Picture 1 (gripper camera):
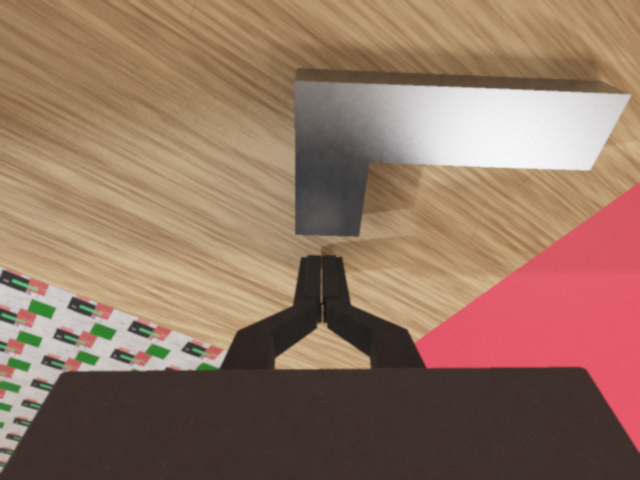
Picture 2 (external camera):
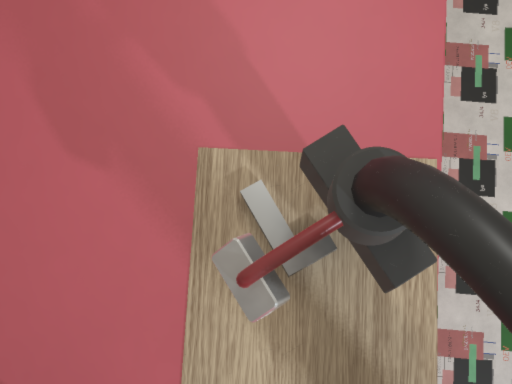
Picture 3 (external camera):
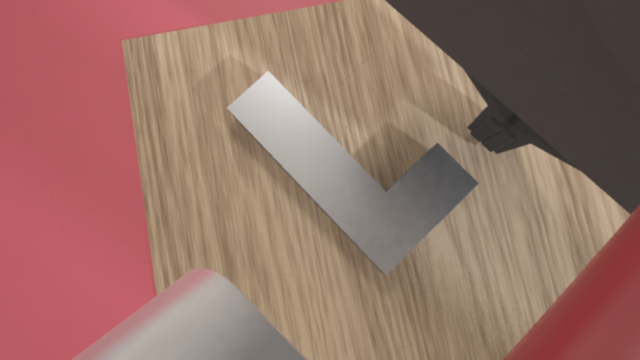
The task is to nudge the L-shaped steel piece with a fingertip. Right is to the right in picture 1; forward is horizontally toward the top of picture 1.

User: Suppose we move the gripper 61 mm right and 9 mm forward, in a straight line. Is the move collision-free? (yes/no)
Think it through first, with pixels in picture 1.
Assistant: Path of the gripper's tip: (321, 268) to (465, 253)
Height above the table: 6 mm to 6 mm
Nothing is in the way.
Answer: yes
